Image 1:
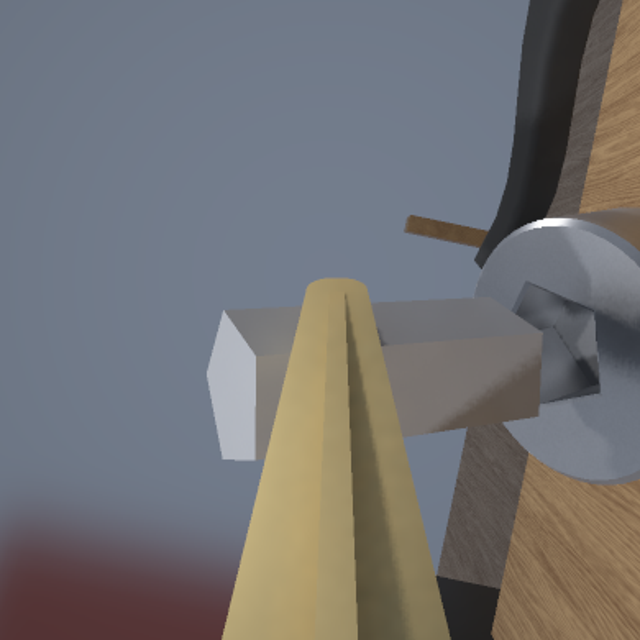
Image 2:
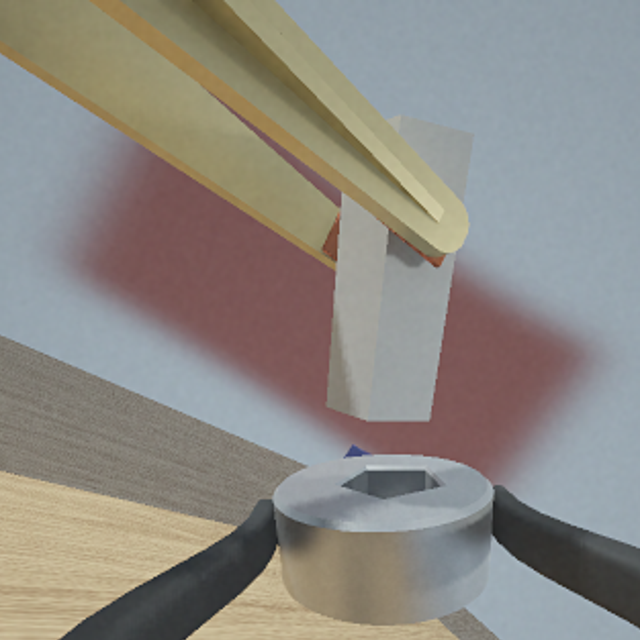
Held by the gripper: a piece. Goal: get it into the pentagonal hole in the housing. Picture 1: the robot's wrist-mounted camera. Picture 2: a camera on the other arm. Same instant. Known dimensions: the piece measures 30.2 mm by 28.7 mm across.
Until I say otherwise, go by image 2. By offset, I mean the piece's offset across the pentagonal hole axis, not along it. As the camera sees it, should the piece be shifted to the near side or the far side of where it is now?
the far side

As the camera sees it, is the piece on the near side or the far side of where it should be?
the near side

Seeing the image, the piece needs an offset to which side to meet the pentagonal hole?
The right

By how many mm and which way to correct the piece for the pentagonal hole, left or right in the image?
3 mm right

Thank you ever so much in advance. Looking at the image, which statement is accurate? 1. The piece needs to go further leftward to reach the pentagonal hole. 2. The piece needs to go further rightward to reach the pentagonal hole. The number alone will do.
2

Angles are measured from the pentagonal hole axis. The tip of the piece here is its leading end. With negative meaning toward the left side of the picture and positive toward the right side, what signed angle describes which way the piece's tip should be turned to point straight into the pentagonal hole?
+8°

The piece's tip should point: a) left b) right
b

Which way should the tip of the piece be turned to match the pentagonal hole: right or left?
Right
